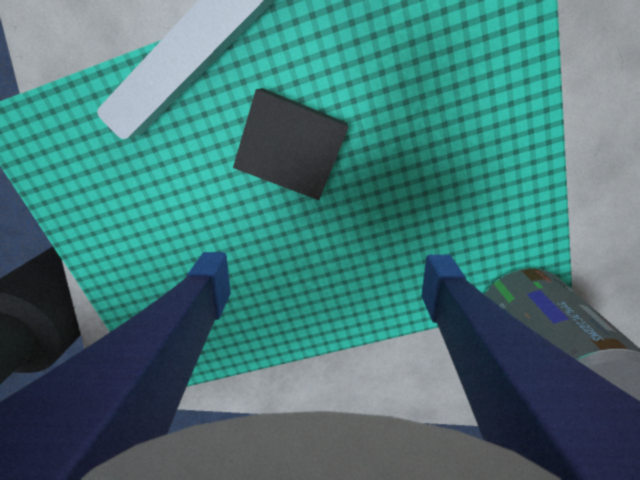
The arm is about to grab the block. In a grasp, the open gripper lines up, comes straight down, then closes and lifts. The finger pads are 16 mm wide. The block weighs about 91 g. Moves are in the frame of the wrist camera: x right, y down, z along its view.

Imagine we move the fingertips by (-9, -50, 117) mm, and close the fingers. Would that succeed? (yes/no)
no
